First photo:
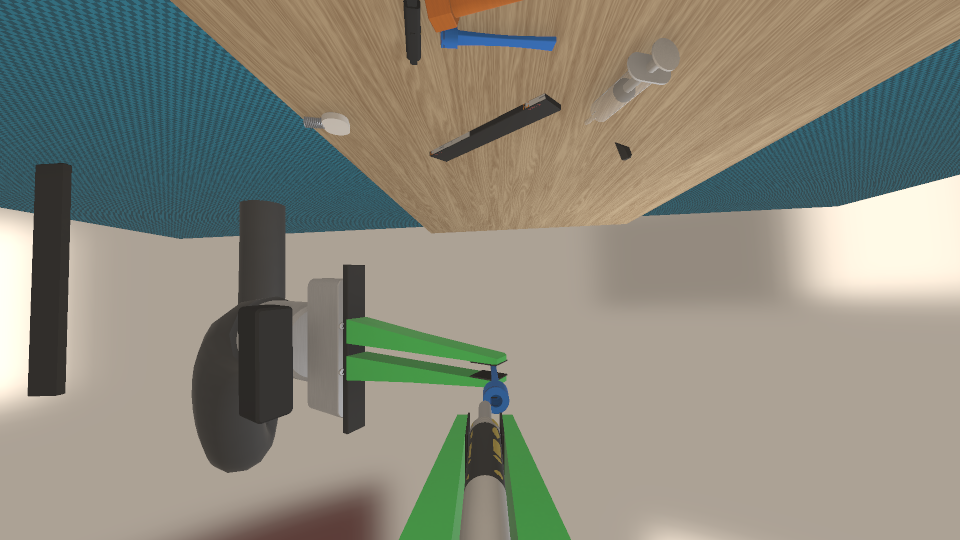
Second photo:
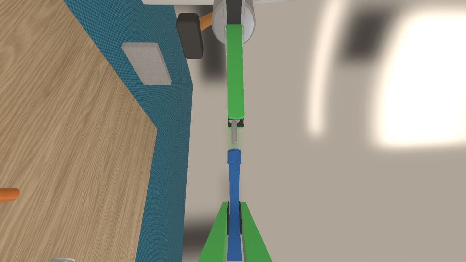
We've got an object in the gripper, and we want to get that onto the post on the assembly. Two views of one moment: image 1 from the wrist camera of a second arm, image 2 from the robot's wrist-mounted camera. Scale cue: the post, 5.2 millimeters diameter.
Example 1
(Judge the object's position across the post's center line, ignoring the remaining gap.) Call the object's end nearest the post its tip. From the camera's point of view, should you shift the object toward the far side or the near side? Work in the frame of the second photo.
The near side
